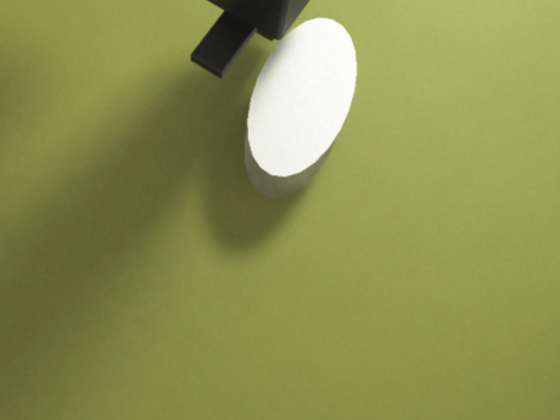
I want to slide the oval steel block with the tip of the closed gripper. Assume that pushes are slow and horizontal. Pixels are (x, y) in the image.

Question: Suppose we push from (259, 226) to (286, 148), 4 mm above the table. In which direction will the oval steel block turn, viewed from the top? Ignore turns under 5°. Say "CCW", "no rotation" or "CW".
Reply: no rotation

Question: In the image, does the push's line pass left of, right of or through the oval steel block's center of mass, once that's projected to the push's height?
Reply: Through it

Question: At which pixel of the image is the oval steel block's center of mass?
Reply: (299, 107)
